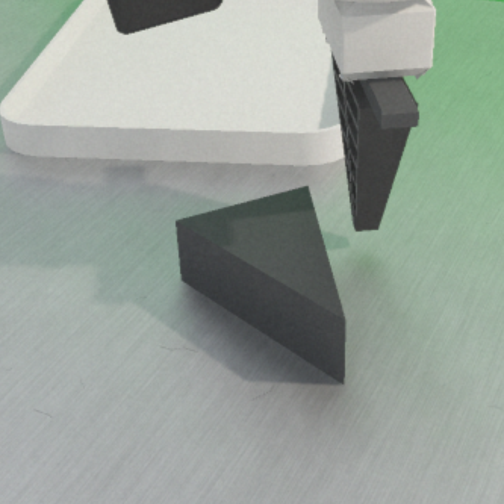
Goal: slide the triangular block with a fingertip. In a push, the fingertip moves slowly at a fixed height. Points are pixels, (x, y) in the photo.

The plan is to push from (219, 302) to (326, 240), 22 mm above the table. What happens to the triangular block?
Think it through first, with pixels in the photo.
In the photo, it goes mostly right.
The center of mass is at (274, 268). Projected to the push's height, it's at (273, 252).
The push's line passes below the center of mass.
Pushing right, below the center of mass, turns it counterclockwise.
Answer: It slides, and turns counterclockwise by about 50° (seen from above).
